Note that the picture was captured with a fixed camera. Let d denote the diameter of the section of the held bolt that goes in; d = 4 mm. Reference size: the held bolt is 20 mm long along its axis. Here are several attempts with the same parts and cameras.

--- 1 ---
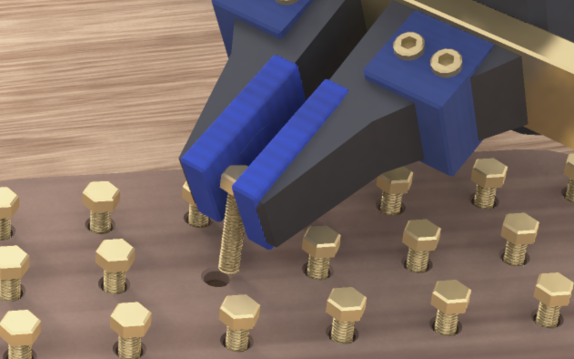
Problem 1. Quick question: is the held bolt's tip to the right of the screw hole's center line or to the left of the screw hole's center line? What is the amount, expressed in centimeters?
Right, 0.2 cm

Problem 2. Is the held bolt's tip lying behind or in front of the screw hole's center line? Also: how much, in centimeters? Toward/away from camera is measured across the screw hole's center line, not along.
Behind, 0.1 cm

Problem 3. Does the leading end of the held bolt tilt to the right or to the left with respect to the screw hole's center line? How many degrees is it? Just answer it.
Left, 2°

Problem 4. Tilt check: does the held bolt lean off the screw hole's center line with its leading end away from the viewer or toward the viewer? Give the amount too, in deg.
Toward, 6°
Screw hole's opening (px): (216, 277)
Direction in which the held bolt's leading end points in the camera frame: [-0.09, 0.88, 0.48]

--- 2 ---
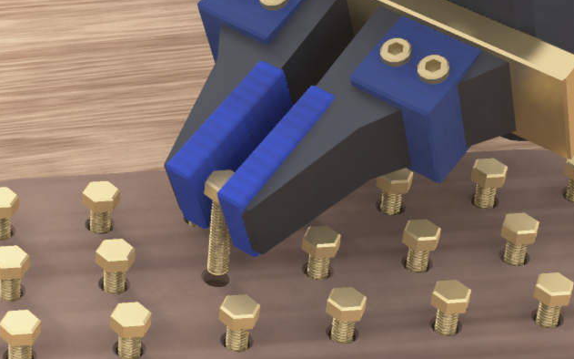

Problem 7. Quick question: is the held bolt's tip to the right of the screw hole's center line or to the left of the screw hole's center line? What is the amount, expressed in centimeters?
0.0 cm

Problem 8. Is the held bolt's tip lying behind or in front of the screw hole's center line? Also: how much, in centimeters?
0.0 cm

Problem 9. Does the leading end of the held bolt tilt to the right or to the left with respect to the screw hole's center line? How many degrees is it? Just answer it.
0°

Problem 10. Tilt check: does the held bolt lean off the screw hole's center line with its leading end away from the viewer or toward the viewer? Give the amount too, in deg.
0°
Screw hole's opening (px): (216, 277)
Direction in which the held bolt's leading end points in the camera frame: [-0.04, 0.82, 0.57]

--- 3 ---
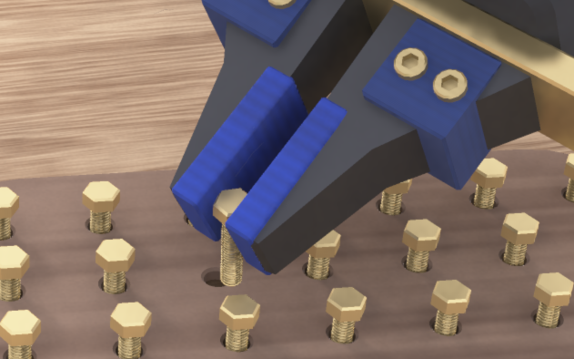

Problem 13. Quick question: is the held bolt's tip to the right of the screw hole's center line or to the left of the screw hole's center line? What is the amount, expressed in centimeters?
Right, 0.3 cm

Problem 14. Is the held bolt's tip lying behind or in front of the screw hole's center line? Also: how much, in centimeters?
In front, 0.8 cm

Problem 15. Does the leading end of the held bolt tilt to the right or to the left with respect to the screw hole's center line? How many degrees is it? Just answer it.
Right, 2°

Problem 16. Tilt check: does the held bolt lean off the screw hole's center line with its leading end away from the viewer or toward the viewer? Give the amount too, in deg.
Away, 11°
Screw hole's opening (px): (216, 277)
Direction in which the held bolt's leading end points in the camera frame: [0.01, 0.70, 0.72]

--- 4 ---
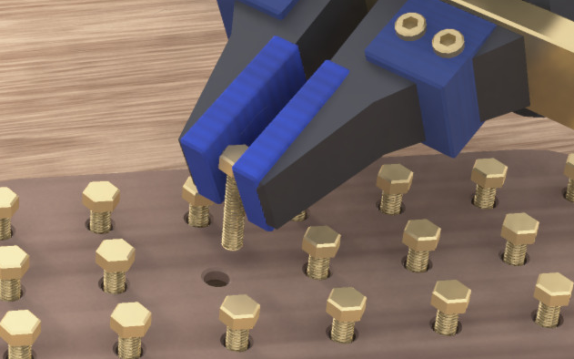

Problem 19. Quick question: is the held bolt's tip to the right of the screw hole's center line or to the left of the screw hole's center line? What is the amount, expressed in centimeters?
Right, 0.2 cm

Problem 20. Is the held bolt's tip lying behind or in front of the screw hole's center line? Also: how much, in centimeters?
Behind, 0.3 cm

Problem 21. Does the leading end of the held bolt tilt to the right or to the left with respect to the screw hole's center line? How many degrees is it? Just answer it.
0°

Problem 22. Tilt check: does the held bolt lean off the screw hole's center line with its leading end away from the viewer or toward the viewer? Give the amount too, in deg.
0°
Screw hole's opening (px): (216, 277)
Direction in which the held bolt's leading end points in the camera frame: [-0.04, 0.82, 0.57]

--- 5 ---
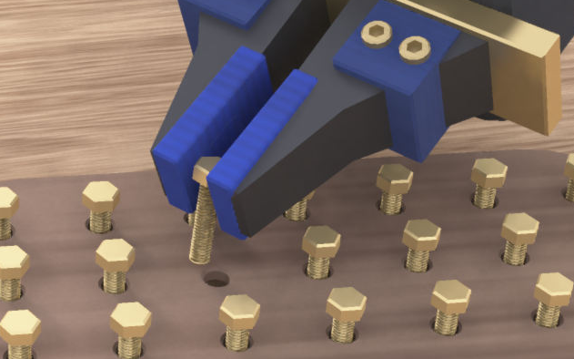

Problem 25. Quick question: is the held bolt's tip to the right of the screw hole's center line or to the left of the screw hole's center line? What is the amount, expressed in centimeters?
Left, 0.4 cm

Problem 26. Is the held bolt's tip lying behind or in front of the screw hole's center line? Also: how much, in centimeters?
Behind, 0.2 cm

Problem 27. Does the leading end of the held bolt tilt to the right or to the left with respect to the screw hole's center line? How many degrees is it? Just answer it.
Left, 4°

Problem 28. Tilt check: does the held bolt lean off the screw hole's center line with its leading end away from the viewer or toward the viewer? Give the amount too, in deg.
Toward, 6°
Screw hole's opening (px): (216, 277)
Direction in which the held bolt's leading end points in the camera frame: [-0.11, 0.87, 0.49]

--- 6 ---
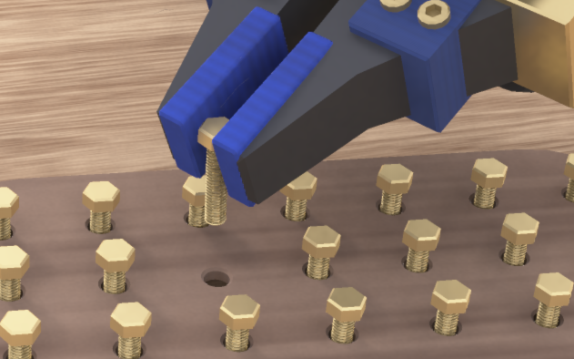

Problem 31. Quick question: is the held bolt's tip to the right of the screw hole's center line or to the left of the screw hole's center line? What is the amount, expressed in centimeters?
Left, 0.1 cm

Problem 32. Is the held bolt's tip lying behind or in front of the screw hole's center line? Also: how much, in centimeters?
In front, 0.1 cm

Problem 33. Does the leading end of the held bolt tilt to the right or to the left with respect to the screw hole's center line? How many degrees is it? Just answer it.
Right, 2°

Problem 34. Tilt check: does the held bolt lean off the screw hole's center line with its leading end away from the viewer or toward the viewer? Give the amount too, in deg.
Away, 1°
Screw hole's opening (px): (216, 277)
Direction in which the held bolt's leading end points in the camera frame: [-0.01, 0.81, 0.58]
